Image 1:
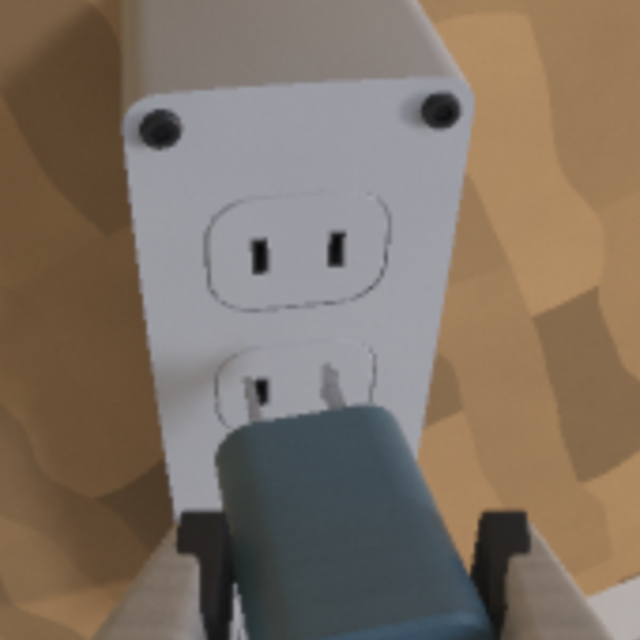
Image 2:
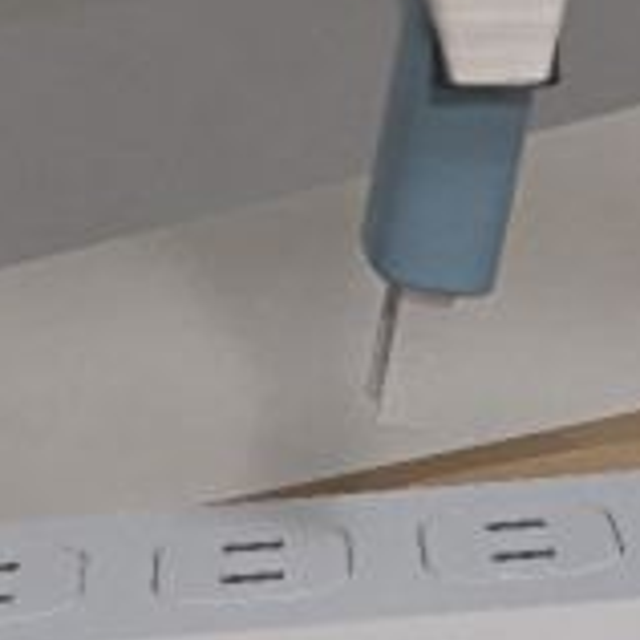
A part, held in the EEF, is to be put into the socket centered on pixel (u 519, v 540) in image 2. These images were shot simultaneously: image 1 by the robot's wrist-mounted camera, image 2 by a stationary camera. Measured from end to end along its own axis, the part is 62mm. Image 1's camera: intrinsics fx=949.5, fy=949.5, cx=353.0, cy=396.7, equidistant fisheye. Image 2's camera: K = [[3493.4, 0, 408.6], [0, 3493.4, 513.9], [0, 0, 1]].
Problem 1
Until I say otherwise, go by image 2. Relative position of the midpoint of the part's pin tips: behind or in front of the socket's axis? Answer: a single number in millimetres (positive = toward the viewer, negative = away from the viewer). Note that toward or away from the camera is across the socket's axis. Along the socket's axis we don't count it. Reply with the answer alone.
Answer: -3.5
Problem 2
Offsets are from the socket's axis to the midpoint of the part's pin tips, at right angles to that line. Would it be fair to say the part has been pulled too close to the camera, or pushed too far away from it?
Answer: pushed
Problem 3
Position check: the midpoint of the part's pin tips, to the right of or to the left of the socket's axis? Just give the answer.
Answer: left
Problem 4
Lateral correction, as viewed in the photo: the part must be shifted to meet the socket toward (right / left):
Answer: Right
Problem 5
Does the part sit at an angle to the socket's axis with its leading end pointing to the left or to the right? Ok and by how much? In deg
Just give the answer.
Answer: left, 15.2°
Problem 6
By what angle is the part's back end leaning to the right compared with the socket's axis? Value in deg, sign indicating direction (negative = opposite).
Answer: 15.2
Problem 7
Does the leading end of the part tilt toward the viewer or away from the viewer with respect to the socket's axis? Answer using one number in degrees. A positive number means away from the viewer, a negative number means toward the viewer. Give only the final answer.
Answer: 0.1
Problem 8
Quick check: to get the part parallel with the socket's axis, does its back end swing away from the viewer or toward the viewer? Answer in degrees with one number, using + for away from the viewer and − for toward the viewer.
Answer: 0.1
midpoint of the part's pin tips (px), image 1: (288, 385)
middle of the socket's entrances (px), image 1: (298, 253)
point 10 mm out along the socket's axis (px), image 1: (308, 293)
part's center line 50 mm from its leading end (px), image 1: (356, 604)
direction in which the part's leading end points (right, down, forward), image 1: [-0.22, -0.54, 0.82]
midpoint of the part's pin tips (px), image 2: (395, 414)
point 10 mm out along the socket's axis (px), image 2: (514, 462)
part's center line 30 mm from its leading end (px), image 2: (442, 179)
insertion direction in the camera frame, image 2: [0.07, 0.95, 0.29]
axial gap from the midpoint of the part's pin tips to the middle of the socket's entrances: 16.2 mm
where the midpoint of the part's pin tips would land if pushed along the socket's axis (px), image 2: (404, 539)
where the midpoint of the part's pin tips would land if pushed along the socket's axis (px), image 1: (273, 317)
